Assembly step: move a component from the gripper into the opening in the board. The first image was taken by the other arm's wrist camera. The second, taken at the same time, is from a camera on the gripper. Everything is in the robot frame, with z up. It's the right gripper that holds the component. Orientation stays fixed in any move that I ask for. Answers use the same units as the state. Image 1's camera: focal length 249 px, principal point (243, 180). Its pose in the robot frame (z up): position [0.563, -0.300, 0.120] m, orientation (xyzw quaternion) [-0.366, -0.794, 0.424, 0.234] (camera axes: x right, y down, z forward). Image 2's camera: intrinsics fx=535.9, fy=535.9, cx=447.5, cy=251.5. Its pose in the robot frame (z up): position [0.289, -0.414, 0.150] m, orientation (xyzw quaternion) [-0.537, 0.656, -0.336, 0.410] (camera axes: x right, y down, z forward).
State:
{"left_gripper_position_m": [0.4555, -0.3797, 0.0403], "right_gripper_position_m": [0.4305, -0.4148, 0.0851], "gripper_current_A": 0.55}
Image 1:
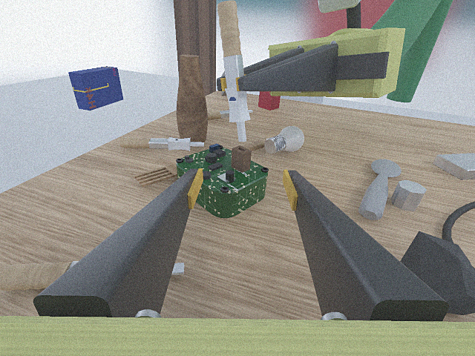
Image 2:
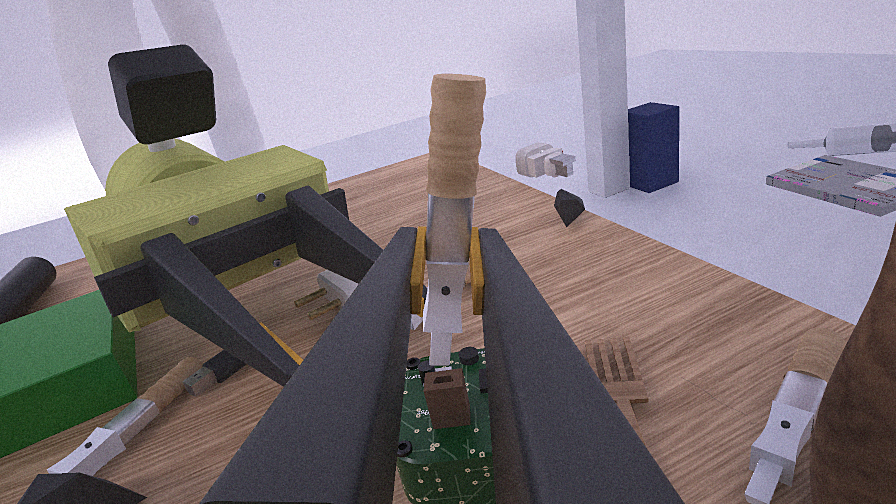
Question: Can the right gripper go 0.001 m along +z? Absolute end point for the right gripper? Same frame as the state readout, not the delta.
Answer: [0.4305, -0.4148, 0.0861]
